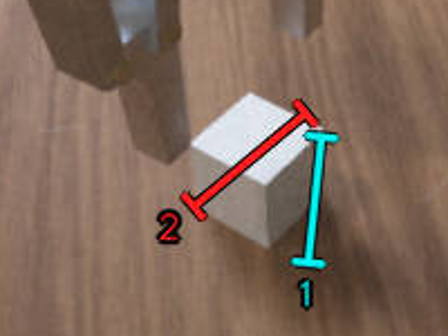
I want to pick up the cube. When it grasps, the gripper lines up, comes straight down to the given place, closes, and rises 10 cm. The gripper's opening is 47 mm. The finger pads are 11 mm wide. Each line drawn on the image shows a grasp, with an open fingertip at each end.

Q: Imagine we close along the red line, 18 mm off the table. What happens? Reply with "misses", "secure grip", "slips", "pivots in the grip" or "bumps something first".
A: secure grip
